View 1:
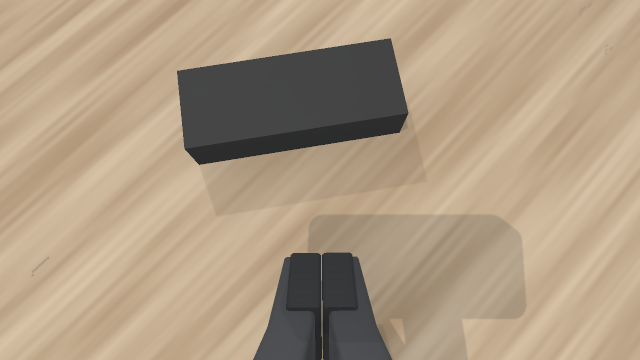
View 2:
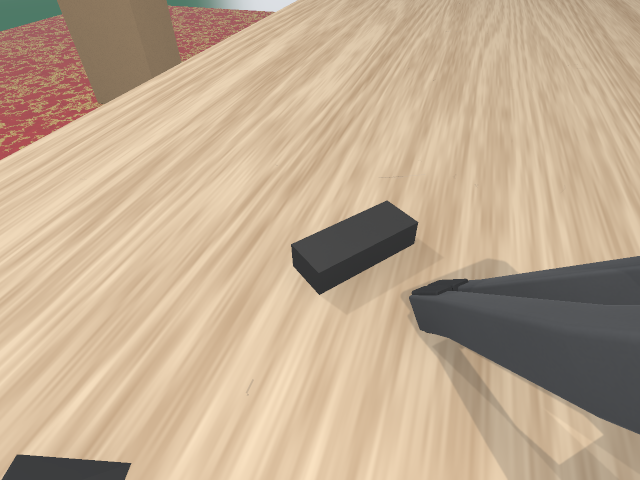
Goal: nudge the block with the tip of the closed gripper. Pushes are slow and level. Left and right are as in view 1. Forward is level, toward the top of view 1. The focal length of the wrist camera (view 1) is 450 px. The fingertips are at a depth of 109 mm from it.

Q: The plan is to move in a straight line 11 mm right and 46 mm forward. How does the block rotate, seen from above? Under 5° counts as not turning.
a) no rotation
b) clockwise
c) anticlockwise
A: c

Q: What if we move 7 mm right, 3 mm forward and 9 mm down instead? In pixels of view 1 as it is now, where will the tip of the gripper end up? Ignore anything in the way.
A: (349, 268)
